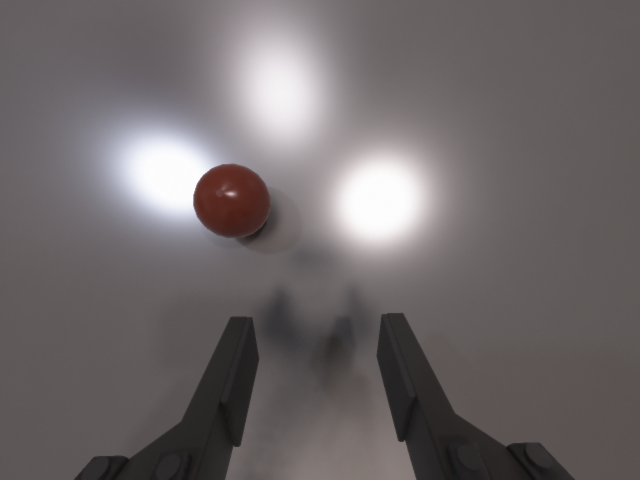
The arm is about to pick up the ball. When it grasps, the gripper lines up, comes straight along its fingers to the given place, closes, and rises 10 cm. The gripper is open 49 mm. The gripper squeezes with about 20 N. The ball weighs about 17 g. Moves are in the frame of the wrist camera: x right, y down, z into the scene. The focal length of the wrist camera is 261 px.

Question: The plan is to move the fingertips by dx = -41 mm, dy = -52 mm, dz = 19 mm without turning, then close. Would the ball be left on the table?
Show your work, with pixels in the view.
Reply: Open fingertips: (180, 213) and (283, 211)
Their height above the table: 31 mm
Way in: clear.
The fingers overlap it by 4 mm from their tips.
They meet a corner or a slope.
That's too steep for friction to hold.
Answer: Yes.

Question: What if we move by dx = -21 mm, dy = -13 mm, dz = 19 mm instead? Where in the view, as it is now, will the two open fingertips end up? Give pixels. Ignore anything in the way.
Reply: (221, 295) and (324, 293)

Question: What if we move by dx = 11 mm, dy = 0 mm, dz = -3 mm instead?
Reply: (282, 341) and (409, 338)
